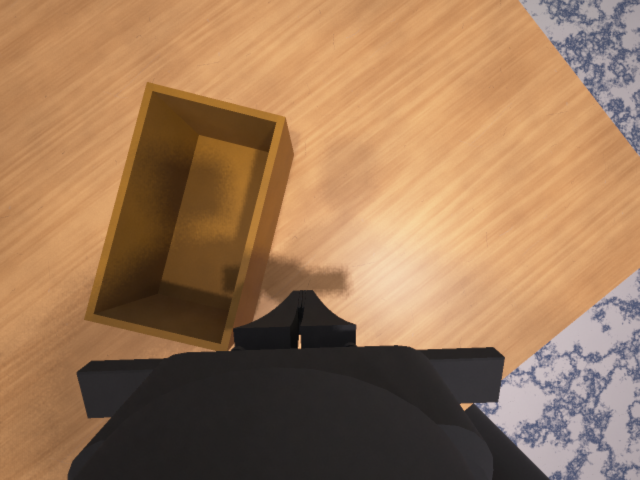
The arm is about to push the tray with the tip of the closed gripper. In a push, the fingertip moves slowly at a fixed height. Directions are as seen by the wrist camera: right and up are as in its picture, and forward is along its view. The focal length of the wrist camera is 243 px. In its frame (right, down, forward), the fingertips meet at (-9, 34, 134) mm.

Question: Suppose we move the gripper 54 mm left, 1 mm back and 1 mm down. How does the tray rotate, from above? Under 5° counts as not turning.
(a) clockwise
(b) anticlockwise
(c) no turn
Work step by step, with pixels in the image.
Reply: The push goes from (303, 302) to (203, 305).
In the image, it goes mostly left.
The center of mass is at (212, 222). Projected to the push's height, it's at (192, 218).
The push's line passes below the center of mass.
Pushing left, below the center of mass, turns it clockwise.
Answer: a
